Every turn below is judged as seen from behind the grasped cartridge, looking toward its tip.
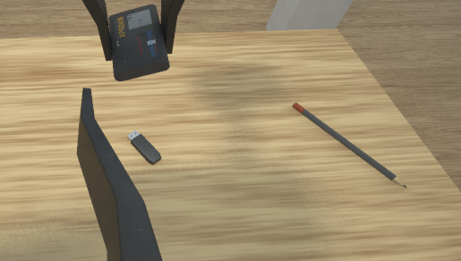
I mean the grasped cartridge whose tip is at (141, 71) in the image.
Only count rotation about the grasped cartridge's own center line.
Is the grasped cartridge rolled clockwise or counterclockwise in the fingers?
Clockwise
